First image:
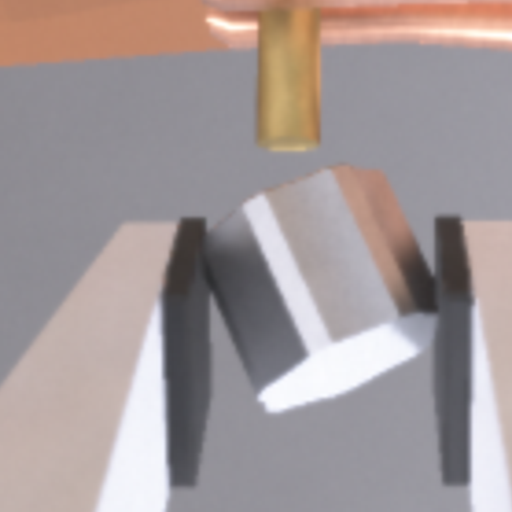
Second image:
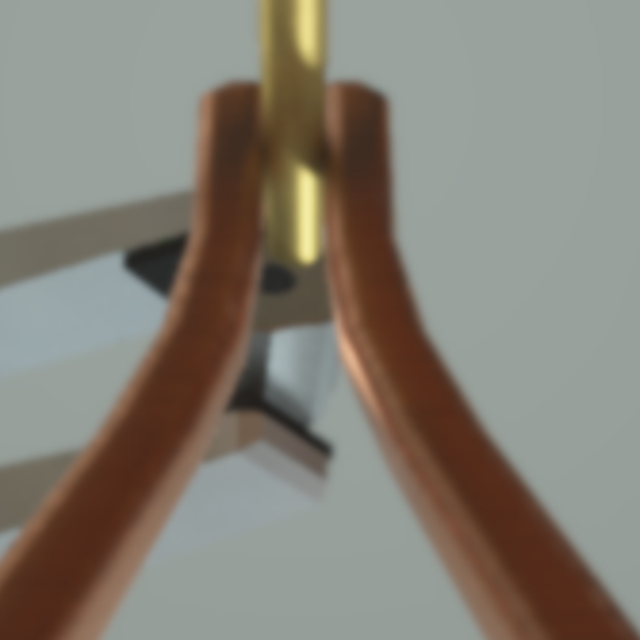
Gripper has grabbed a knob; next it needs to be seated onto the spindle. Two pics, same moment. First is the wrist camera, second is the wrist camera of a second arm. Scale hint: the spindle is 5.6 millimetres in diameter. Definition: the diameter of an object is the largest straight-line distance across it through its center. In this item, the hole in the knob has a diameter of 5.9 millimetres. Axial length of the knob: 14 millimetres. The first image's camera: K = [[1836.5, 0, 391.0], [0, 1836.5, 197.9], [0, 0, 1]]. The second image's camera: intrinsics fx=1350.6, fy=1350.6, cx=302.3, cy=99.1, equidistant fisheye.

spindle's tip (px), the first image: (288,144)
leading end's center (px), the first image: (287,214)
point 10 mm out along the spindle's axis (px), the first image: (287,255)
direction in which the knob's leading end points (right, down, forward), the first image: [-0.41, -0.86, 0.29]
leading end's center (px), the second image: (269,278)
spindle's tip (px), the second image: (294,242)
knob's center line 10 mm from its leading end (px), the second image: (260,351)
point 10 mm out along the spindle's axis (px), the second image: (295,291)
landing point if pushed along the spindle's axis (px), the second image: (268,243)
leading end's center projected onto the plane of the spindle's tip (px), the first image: (288,137)
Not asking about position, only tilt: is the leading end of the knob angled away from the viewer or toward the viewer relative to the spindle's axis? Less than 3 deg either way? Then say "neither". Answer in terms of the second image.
away
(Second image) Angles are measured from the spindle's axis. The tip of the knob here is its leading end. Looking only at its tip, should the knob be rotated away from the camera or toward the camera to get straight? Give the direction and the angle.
Toward the camera, 24°
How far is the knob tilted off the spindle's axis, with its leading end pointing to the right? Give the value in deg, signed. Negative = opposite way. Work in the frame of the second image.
7
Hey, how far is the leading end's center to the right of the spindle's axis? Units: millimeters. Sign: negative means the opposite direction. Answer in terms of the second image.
-2.7
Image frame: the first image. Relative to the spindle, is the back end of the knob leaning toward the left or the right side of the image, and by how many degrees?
Toward the right side, 24 degrees
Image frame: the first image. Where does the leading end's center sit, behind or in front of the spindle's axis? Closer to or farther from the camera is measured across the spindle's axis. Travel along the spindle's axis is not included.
in front
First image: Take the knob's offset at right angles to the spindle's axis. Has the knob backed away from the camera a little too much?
No
